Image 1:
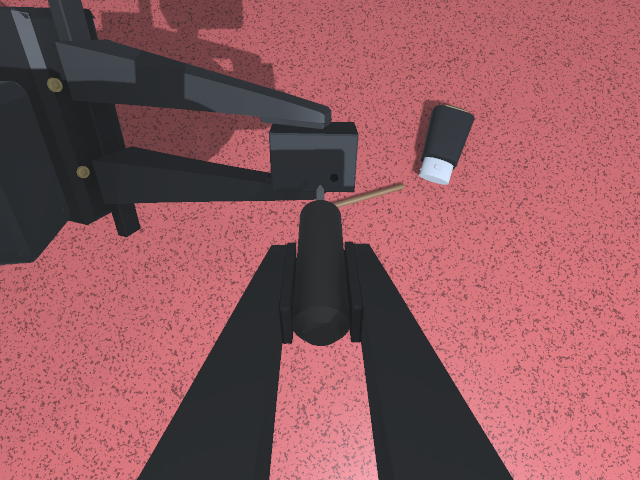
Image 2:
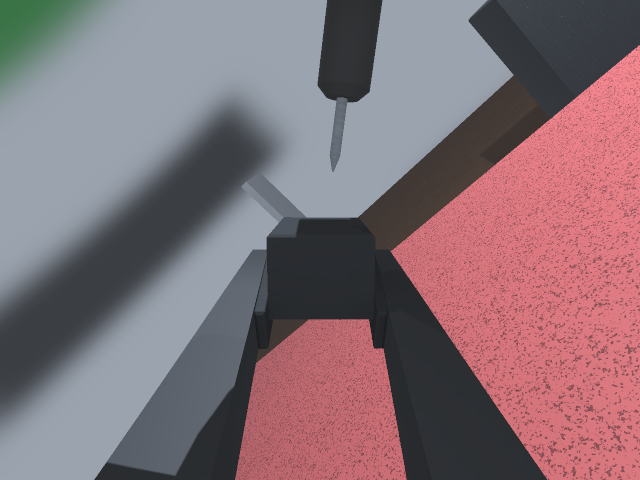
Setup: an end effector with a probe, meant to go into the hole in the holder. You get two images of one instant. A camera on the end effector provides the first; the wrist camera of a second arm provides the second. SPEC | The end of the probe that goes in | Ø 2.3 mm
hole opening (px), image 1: (334, 177)
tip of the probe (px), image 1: (320, 185)
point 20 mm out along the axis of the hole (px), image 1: (336, 203)
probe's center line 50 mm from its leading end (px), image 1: (321, 312)
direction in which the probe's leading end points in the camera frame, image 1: [-0.01, -0.62, 0.79]
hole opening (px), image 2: (340, 220)
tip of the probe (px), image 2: (332, 171)
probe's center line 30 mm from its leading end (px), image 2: (352, 21)
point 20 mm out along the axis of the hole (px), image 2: (341, 132)
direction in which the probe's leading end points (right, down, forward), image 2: [-0.12, 0.98, 0.18]
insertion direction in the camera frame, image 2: [0.00, 0.98, 0.18]
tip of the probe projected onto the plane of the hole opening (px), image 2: (332, 223)
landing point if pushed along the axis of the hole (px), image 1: (320, 171)
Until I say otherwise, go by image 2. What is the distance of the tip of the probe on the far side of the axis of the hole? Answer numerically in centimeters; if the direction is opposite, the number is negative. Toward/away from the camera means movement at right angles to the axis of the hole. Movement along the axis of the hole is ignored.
-0.48
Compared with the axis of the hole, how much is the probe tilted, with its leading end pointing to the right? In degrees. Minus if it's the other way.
-7
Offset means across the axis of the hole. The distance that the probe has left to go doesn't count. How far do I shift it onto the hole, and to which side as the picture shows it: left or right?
1.8 mm to the right
